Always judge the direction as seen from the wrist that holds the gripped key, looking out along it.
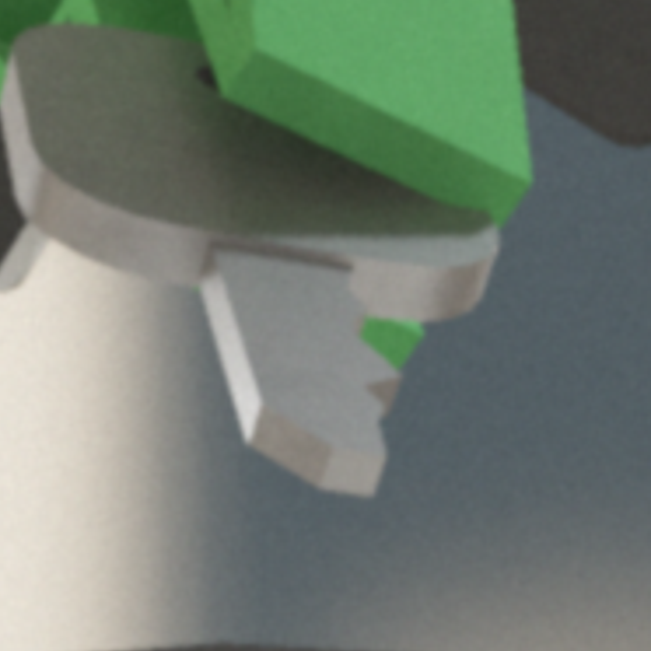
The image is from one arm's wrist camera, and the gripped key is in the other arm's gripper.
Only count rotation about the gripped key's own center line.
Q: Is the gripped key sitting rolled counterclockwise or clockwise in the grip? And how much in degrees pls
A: Clockwise, 16°
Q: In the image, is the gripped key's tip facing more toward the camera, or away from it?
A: Toward
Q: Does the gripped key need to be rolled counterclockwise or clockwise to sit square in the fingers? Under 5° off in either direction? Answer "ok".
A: Counterclockwise
